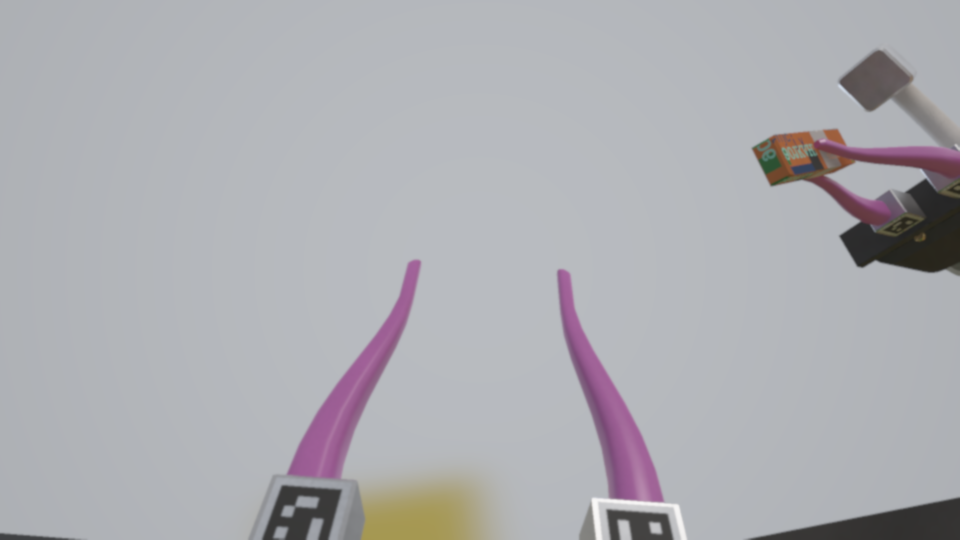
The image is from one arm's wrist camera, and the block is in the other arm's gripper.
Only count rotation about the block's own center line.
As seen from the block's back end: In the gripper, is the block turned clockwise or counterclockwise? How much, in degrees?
counterclockwise, 14°
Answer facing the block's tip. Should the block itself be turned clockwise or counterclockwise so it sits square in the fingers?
counterclockwise
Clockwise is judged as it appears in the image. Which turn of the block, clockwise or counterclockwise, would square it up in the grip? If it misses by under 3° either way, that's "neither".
counterclockwise
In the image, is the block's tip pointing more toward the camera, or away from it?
toward
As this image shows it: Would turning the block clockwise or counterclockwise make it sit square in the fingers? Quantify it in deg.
counterclockwise, 14°
